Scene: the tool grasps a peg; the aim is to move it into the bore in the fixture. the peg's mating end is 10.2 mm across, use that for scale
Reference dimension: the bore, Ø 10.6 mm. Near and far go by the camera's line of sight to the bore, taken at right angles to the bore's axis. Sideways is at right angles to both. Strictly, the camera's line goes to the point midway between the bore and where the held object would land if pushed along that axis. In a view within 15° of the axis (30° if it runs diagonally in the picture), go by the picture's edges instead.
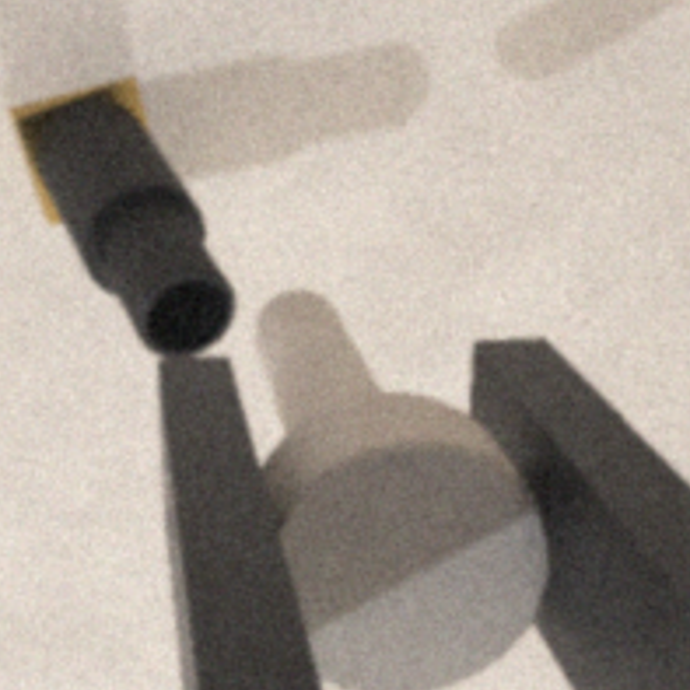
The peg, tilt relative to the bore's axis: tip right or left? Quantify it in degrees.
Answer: right, 5 degrees
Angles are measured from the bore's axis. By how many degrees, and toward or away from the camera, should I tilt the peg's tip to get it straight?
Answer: 21 degrees, toward the camera.
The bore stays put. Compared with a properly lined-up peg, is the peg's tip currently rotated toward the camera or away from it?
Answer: The tip is rotated 21° away from the camera.
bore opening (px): (187, 316)
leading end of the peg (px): (297, 332)
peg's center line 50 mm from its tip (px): (383, 526)
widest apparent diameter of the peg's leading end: 89 px
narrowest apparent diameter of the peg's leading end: 82 px
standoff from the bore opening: 11.2 mm
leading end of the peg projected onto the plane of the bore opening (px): (262, 282)
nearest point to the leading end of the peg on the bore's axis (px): (217, 368)
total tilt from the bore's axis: 21 degrees
